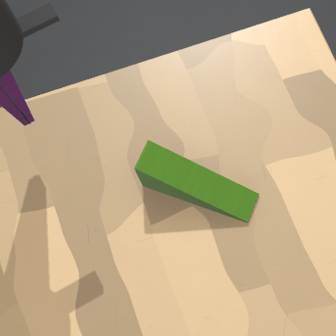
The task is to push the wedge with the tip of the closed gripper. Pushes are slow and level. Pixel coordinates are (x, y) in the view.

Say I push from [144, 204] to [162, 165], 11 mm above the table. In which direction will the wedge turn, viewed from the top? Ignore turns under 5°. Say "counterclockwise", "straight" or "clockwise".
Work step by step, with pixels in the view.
In the view, it goes mostly up.
The center of mass is at [183, 179].
The push's line passes left of the center of mass.
Pushing up, left of the center of mass, turns it clockwise.
Answer: clockwise
